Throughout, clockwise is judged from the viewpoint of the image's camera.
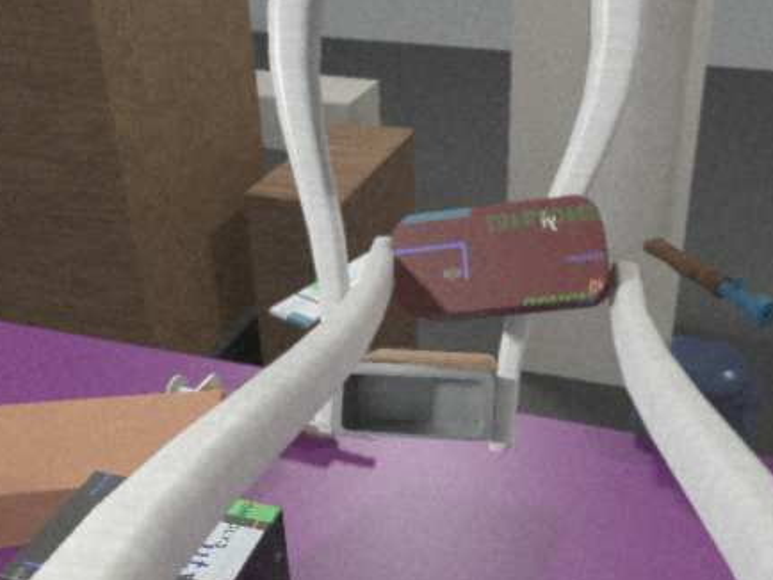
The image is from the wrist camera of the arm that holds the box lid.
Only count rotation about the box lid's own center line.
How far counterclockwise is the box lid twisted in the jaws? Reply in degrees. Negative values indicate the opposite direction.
+11
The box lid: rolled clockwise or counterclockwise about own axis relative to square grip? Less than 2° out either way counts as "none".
Counterclockwise
